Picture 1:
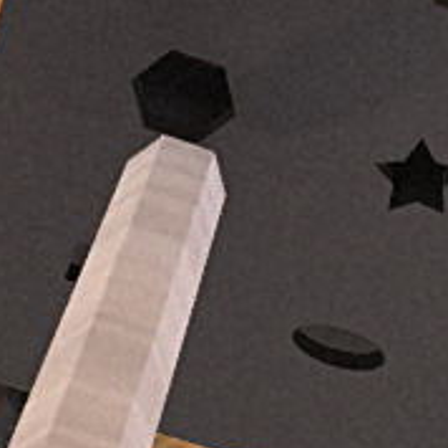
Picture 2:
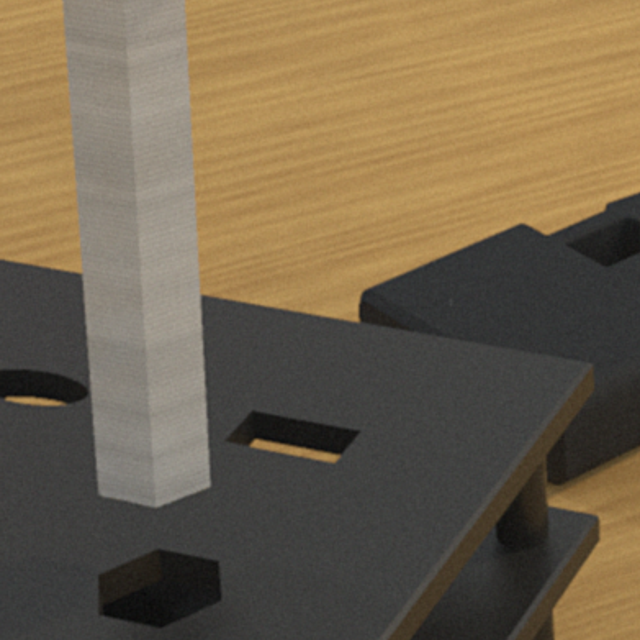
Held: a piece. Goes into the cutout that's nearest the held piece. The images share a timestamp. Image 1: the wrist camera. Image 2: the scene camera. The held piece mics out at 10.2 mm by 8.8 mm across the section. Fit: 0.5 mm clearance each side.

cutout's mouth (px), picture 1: (183, 98)
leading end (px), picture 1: (177, 176)
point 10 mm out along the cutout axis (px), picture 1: (168, 148)
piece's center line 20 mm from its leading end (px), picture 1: (130, 308)
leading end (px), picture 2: (153, 476)
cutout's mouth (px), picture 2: (159, 587)
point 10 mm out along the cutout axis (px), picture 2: (145, 485)
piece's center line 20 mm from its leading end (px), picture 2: (140, 257)
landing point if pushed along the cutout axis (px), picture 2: (164, 555)
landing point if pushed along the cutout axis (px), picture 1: (188, 136)
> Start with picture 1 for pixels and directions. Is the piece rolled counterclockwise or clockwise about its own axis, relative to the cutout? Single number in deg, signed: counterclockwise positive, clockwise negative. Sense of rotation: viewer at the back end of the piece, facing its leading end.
1.0
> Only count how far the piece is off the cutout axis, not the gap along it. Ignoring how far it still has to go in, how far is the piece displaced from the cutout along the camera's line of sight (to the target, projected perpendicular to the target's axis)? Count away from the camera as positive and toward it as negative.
+4.3 mm
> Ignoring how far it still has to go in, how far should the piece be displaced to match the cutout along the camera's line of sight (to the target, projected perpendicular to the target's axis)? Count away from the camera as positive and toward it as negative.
-4.3 mm
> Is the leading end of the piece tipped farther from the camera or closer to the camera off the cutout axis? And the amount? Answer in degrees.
2.8° closer
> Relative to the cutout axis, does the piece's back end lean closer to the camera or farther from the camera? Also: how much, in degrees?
2.8° farther
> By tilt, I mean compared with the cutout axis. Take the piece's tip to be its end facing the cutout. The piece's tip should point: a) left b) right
a
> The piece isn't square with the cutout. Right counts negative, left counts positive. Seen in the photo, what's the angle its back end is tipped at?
2.2°
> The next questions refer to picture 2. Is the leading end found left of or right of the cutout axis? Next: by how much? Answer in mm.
0.7 mm right
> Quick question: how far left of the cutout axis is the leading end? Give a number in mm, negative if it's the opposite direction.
-0.7
